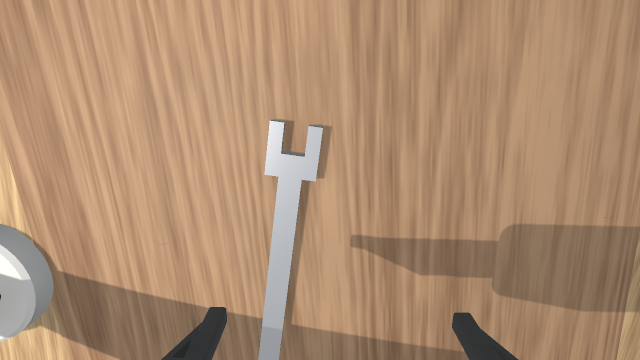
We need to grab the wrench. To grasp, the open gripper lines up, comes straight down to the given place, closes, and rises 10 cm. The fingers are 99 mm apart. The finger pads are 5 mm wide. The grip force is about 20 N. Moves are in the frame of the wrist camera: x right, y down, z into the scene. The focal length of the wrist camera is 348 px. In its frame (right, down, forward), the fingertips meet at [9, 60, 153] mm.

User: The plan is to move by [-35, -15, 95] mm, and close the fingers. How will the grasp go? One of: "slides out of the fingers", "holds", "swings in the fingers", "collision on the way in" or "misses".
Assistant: holds
